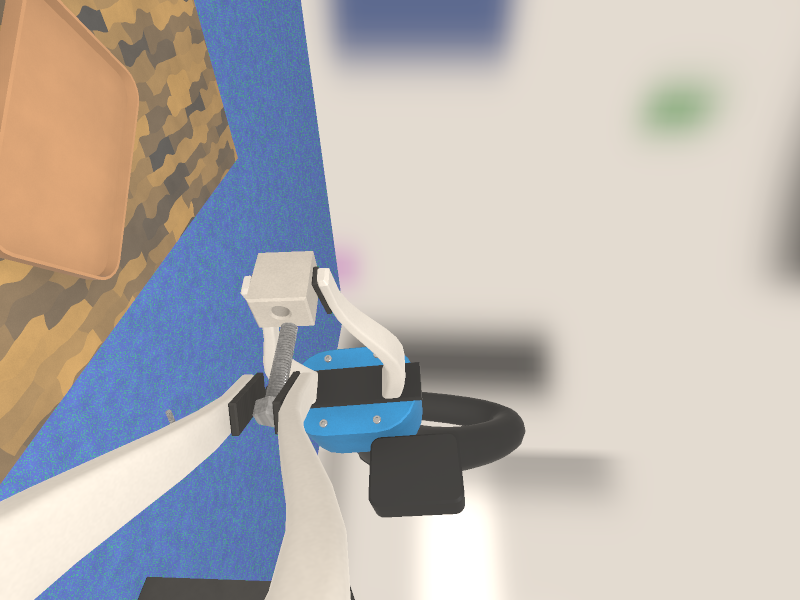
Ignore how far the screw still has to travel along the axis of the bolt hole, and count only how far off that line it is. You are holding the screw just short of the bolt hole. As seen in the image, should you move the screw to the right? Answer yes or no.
No
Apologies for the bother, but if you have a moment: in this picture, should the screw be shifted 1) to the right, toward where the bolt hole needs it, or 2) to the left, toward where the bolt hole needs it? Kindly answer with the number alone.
2
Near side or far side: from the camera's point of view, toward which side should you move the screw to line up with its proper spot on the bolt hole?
Far side
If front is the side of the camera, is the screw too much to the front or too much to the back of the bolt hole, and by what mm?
Too much to the front, 14.3 mm.
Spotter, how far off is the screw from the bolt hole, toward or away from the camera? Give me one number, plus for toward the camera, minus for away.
+14.3 mm
